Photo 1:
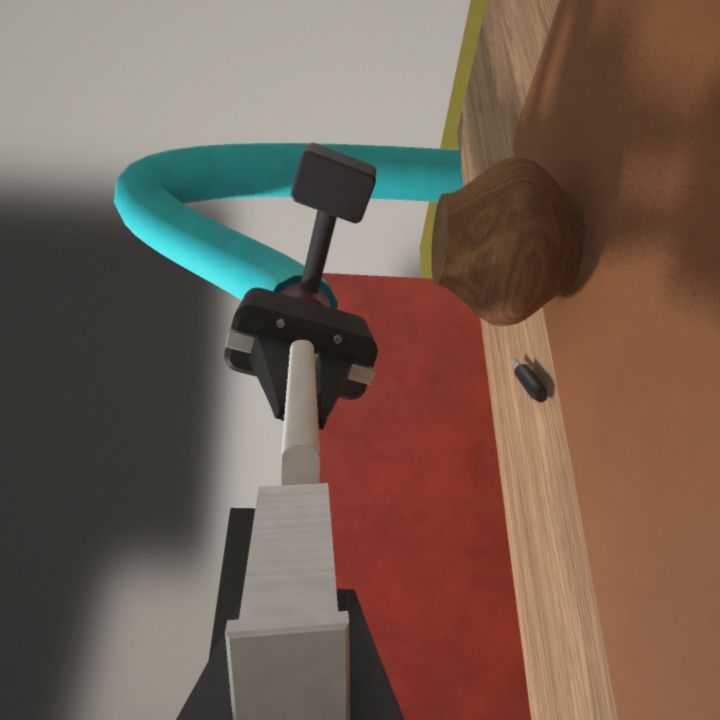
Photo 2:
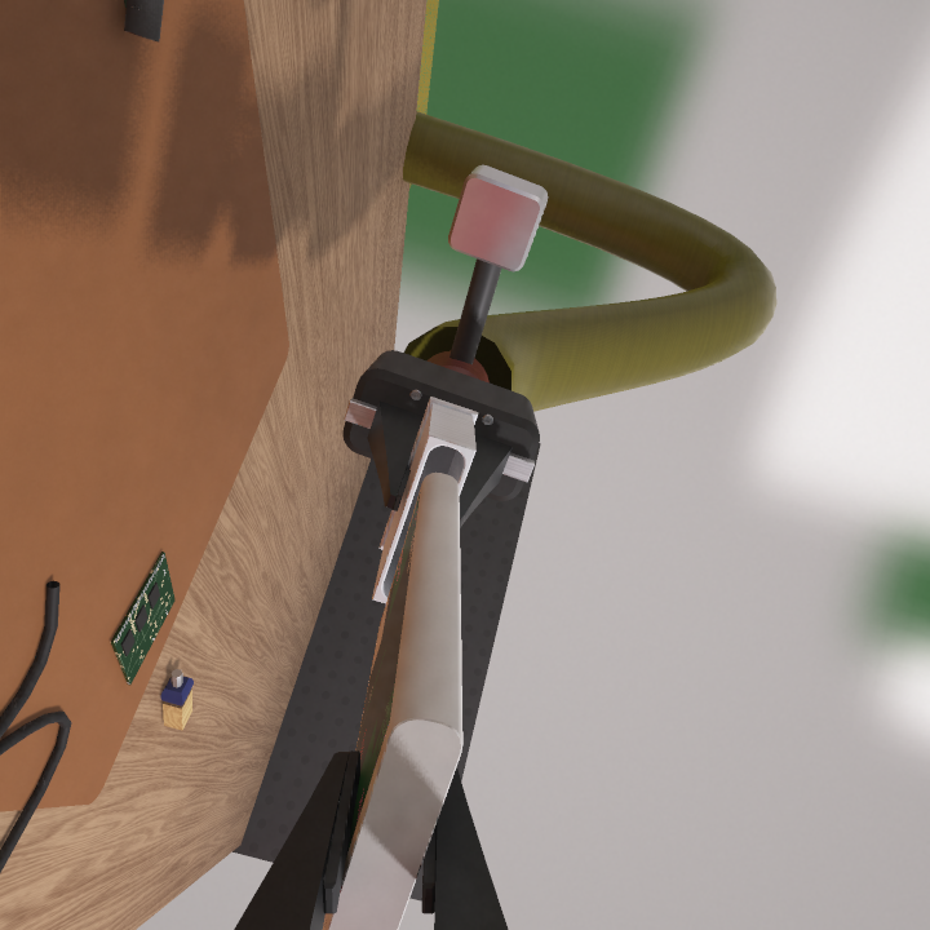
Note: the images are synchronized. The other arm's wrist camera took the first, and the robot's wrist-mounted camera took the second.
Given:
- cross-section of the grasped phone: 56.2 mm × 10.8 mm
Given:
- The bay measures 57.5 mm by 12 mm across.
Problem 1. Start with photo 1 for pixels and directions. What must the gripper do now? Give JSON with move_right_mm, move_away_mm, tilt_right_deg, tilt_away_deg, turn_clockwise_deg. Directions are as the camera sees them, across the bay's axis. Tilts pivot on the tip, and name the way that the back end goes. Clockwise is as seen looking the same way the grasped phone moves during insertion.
{"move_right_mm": -0.2, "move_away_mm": 0.1, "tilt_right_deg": 0, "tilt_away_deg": 0, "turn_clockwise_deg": 3}

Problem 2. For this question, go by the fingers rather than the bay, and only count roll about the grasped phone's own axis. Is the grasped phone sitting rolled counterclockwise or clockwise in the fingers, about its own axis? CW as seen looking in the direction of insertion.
clockwise
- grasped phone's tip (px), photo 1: (299, 533)
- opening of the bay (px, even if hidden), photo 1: (298, 593)
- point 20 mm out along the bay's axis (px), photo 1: (298, 544)
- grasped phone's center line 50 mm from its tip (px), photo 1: (300, 454)
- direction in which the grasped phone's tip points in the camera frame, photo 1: [0.11, 0.30, -0.95]
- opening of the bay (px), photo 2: (422, 527)
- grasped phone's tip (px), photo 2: (418, 560)
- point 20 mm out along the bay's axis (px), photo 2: (419, 553)
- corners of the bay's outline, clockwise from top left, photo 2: (432, 442), (468, 454), (412, 606), (378, 596)
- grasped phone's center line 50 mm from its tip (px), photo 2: (407, 656)
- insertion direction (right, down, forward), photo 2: [-0.03, -0.31, 0.95]
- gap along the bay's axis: 24.8 mm
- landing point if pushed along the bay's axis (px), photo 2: (421, 527)
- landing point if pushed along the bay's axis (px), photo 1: (298, 593)
